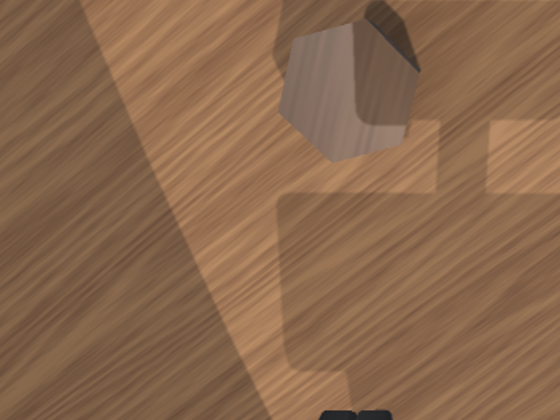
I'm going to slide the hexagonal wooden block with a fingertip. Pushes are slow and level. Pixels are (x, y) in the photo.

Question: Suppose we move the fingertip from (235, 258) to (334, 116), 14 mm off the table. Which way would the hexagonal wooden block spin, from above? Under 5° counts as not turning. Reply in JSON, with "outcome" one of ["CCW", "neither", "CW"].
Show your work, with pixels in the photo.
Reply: In the photo, it goes mostly up.
The center of mass is at (353, 89).
The push's line passes through the center of mass.
Pushing up, through the center of mass, slides it with almost no turn.
Answer: {"outcome": "neither"}
